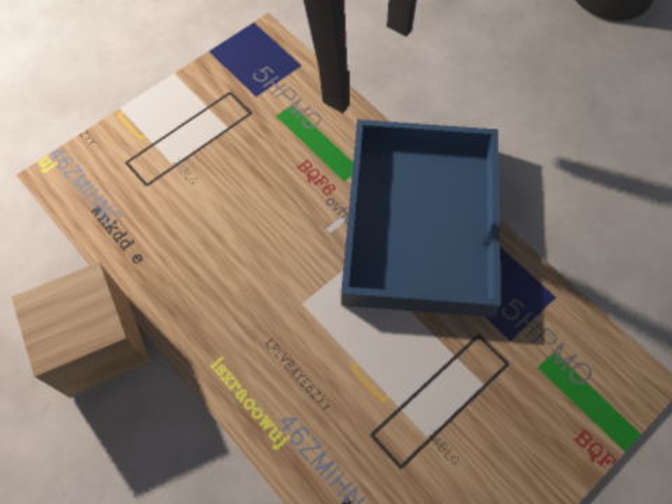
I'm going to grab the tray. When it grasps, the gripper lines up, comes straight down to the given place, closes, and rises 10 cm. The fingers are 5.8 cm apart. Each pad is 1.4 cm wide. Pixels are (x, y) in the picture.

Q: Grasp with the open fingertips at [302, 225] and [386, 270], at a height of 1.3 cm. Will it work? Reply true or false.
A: true
